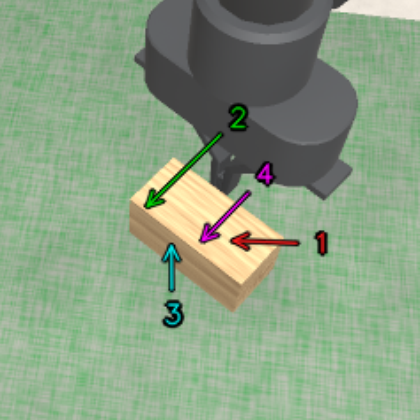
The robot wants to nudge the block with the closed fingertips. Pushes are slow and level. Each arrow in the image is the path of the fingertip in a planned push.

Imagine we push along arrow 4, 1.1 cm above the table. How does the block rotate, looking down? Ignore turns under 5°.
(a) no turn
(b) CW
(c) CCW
a
